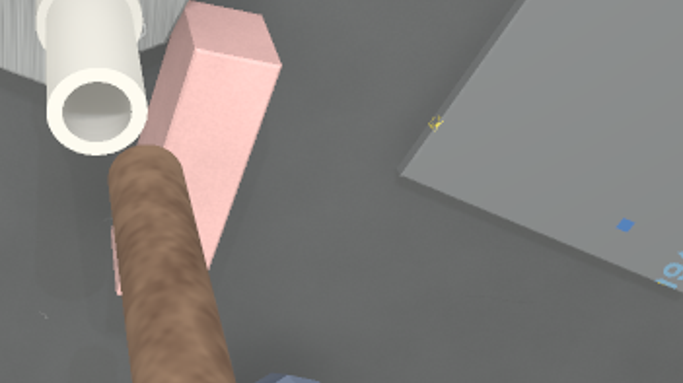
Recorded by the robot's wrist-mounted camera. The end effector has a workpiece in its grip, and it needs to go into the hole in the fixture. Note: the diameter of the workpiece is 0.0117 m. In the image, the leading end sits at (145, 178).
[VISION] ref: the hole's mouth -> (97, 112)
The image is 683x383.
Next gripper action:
Swing the workpiece's back end 5 deg away from the camera, pivoting on its leading end. Move the workpiece 6.7 mm left and 1.4 mm away from the camera. Then slide it straight in.
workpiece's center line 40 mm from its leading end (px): (174, 334)
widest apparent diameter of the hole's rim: 70 px
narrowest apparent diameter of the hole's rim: 60 px
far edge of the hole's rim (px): (100, 141)
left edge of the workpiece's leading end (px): (108, 182)
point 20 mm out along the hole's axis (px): (102, 175)
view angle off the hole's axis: 30 deg
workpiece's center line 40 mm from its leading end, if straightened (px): (172, 357)
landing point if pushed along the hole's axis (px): (134, 101)
